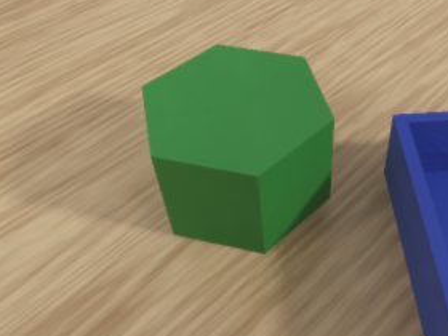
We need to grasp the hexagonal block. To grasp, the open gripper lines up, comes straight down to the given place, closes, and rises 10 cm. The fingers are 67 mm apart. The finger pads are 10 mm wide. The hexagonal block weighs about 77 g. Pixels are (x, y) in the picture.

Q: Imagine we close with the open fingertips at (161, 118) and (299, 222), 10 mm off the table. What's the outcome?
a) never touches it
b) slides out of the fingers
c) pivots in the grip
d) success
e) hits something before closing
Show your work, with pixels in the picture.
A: Way in: clear.
The fingers overlap it by 27 mm from their tips.
Width at the pads: 51 mm
Once gripped, the pads press on it head-on.
Weight: about 77 g
Center of mass: (240, 144), 5 mm horizontally from the middle of where it's gripped
The pads can hold that.
Answer: d
